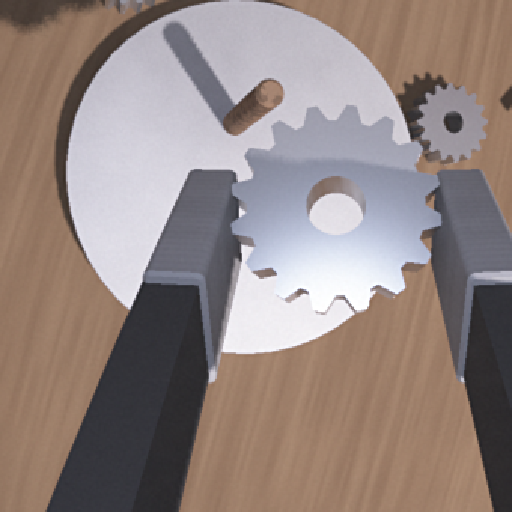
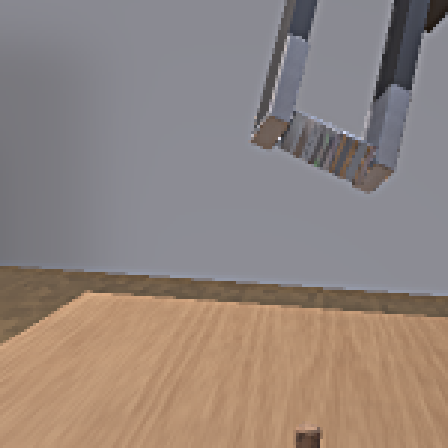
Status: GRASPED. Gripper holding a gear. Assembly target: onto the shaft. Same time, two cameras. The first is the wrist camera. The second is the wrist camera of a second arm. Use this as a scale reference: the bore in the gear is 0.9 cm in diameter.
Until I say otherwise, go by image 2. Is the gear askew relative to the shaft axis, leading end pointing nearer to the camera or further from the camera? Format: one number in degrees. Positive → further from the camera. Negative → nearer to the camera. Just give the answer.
3

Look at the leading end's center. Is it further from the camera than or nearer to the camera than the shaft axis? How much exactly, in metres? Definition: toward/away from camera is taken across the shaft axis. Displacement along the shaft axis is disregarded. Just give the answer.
further, 0.0387 m

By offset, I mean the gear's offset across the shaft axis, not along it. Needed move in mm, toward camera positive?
38.7 mm

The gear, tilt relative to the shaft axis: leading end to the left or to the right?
left

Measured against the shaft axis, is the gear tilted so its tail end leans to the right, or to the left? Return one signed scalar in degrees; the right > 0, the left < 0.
20

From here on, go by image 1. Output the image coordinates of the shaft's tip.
(270, 92)

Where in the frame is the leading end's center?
(336, 219)

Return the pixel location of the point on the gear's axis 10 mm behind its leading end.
(336, 208)

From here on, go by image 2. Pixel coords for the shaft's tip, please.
(308, 426)

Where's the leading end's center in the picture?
(319, 164)

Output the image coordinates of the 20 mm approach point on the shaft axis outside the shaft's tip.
(313, 367)

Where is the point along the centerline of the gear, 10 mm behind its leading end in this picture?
(332, 135)

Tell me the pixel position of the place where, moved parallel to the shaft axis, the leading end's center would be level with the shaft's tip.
(299, 389)

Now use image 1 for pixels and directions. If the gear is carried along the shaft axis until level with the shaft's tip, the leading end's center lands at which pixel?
(243, 228)

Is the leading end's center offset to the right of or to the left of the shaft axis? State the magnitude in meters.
left, 0.0071 m

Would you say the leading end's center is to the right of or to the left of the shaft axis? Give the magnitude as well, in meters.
left, 0.0071 m
